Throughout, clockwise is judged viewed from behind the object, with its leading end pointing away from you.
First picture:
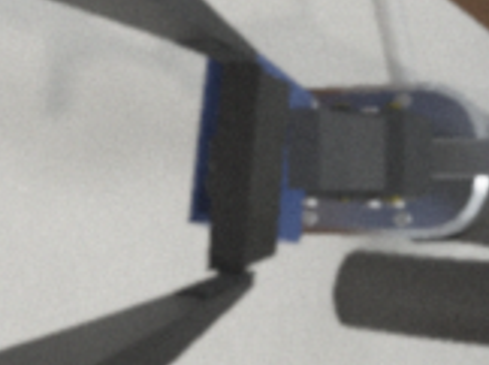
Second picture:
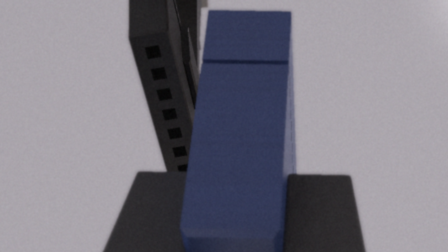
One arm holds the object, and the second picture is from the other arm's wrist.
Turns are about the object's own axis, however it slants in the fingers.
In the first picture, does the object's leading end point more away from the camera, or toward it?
Away

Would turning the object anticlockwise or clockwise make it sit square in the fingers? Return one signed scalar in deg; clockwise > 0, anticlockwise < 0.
-5
